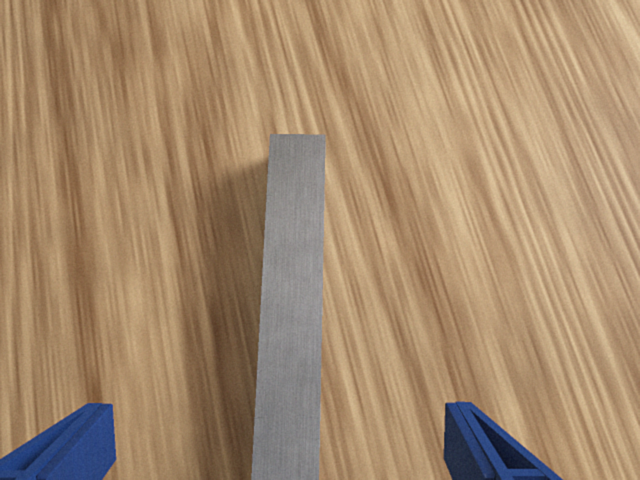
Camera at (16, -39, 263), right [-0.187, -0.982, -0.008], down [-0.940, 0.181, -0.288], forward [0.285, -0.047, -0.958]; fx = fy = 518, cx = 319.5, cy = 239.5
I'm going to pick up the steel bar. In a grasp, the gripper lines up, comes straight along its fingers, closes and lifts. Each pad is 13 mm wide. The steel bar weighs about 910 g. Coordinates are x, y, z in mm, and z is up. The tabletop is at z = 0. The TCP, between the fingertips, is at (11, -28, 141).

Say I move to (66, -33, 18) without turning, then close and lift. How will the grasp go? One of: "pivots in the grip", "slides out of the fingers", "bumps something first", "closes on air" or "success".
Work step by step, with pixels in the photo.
Open fingertips: (215, 293) and (367, 293)
Their height above the table: 18 mm
Way in: clear.
The fingers overlap it by 11 mm from their tips.
Width at the pads: 28 mm
Once gripped, the pads press on it head-on.
Weight: about 910 g
Center of mass: (293, 297)
The pads can hold that.
Answer: success
